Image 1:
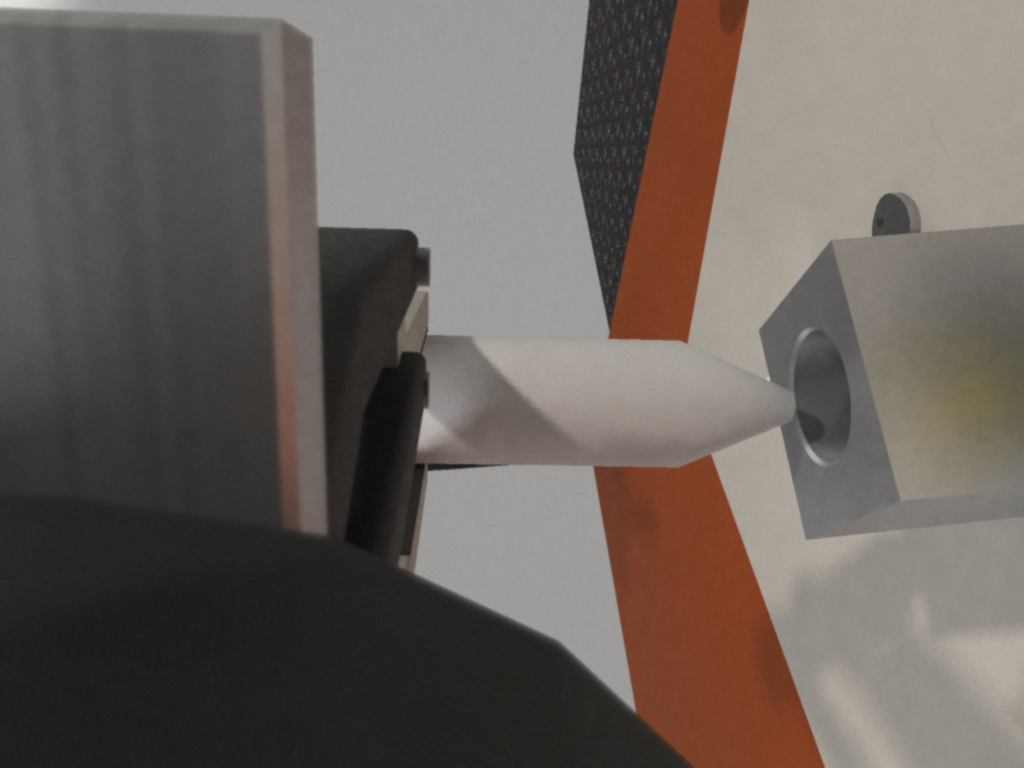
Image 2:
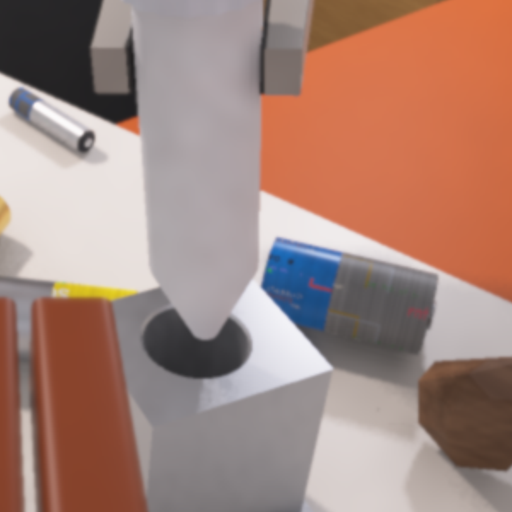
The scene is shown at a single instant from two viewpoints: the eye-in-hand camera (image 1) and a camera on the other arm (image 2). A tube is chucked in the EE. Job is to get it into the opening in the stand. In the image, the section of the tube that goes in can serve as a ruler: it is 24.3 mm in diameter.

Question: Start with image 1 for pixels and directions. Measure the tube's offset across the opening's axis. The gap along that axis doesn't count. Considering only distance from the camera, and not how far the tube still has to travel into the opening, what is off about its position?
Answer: It is too far from the camera
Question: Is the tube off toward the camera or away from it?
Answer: away
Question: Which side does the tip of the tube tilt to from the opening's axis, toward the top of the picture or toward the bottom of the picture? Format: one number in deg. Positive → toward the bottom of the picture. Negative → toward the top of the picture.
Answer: 6
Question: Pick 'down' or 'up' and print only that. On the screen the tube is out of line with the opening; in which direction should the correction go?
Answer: up
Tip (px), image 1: [789, 406]
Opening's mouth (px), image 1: [817, 396]
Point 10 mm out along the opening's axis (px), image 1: [766, 401]
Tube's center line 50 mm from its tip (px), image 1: [531, 401]
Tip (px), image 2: [205, 330]
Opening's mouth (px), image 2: [195, 338]
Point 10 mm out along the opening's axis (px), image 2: [199, 307]
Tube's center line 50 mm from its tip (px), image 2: [200, 160]
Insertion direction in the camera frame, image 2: [0.03, 0.80, 0.59]
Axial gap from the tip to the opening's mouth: 4.8 mm
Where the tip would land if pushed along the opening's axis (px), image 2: [203, 345]
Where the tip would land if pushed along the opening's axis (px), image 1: [813, 403]
